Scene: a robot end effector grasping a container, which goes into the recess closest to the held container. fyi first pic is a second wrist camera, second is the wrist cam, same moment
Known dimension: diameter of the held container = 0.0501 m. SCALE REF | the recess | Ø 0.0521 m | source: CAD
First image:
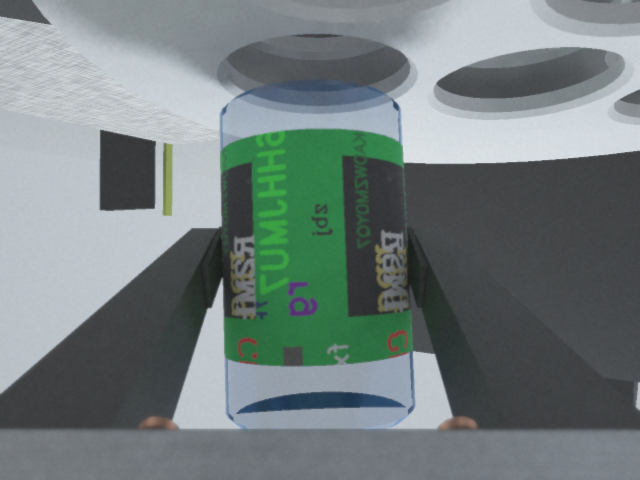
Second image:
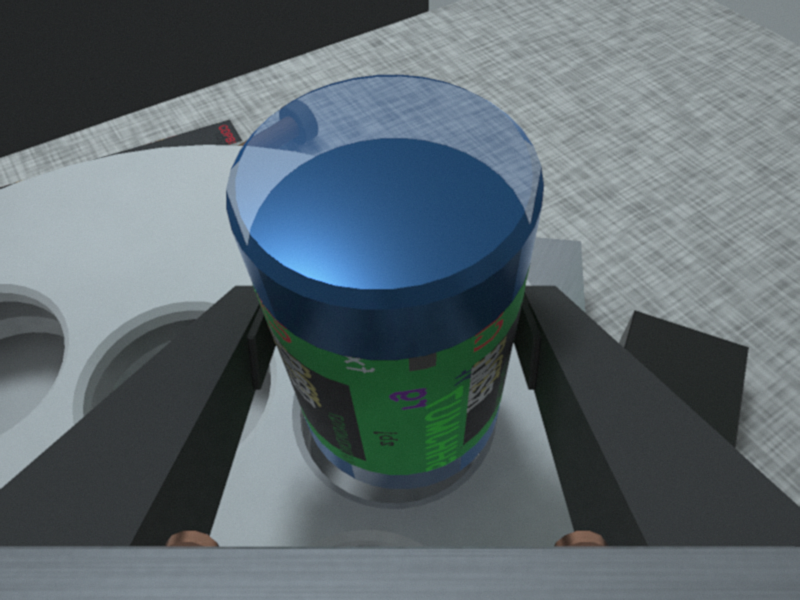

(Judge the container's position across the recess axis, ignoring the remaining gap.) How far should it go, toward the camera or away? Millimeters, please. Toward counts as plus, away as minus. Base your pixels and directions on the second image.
-1.7 mm
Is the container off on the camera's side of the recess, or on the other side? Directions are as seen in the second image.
the camera's side
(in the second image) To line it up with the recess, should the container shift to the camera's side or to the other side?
the other side
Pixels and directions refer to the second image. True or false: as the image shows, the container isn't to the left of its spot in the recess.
True
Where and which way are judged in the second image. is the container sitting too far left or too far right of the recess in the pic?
too far right
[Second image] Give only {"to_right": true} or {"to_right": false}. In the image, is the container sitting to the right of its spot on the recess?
{"to_right": true}
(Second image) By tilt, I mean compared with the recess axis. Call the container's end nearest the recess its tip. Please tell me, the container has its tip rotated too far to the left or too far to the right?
Too far to the right.
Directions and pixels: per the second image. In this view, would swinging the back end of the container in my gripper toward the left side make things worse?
Yes
